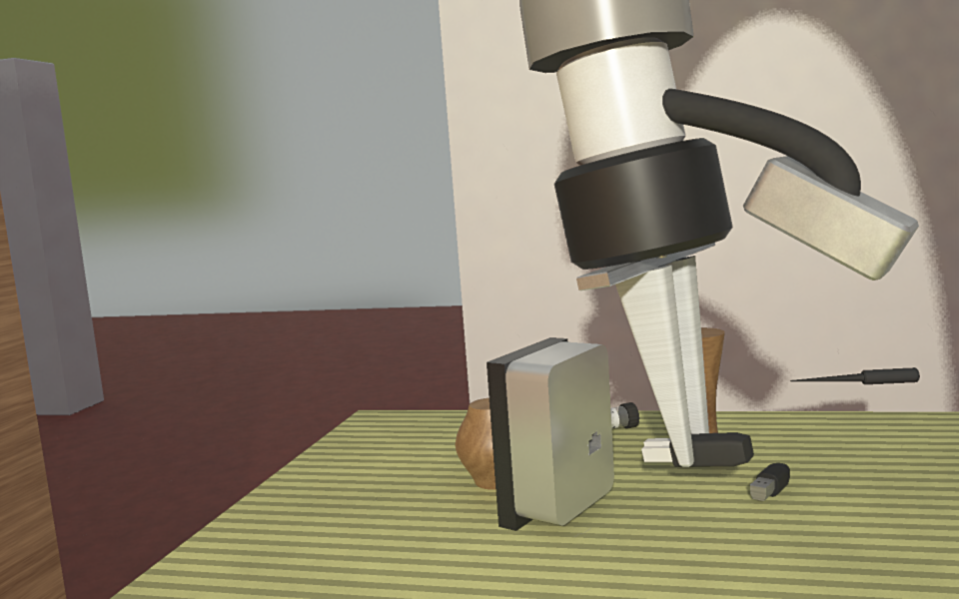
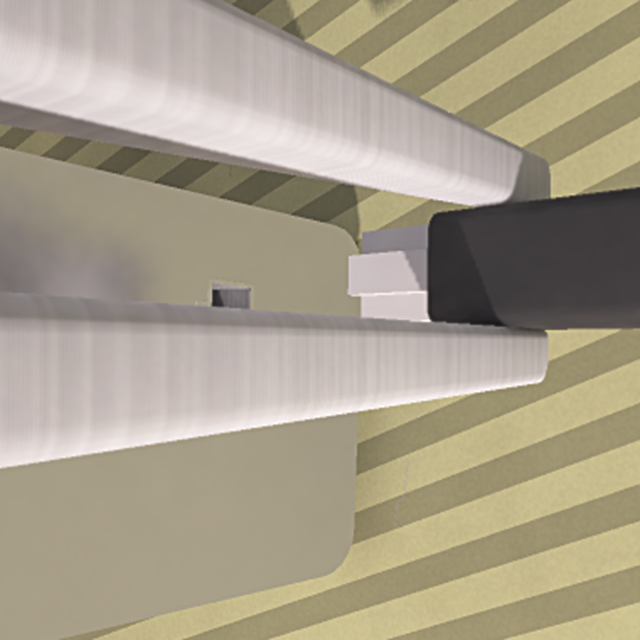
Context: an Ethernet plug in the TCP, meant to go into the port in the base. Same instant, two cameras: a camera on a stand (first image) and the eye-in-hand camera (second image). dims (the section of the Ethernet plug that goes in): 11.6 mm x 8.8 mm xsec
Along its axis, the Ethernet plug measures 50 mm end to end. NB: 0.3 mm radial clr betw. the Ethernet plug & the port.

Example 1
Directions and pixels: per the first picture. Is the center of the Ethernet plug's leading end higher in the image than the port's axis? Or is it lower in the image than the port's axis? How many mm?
higher, 0.5 mm
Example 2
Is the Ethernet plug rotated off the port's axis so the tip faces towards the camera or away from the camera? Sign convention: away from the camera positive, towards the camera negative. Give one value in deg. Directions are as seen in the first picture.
4
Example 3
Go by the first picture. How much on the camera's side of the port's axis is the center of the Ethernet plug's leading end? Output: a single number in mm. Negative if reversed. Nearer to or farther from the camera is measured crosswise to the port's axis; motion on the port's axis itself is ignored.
-7.0
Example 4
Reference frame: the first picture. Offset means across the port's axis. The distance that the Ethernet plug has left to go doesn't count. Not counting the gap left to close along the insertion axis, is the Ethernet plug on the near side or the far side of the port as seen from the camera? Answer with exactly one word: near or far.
far
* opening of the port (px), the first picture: [594, 444]
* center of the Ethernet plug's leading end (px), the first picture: [647, 451]
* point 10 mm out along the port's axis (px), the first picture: [613, 447]
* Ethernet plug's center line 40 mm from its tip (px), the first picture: [727, 449]
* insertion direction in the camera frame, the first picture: [-0.80, -0.03, 0.60]
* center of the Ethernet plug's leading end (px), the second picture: [379, 278]
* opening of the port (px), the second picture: [230, 328]
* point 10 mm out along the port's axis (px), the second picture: [281, 328]
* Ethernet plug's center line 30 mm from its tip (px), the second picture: [558, 266]
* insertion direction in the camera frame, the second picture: [-0.86, -0.03, 0.51]
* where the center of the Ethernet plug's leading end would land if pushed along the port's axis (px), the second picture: [242, 283]
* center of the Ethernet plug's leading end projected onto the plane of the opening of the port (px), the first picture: [601, 444]
